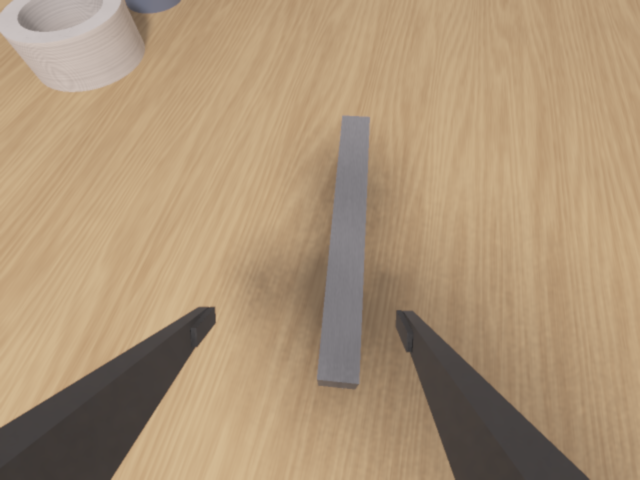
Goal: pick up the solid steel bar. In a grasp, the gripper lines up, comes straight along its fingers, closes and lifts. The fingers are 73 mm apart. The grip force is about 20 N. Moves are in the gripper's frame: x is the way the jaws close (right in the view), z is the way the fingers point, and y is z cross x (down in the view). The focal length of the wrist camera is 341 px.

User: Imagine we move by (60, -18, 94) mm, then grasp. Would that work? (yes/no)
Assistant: no
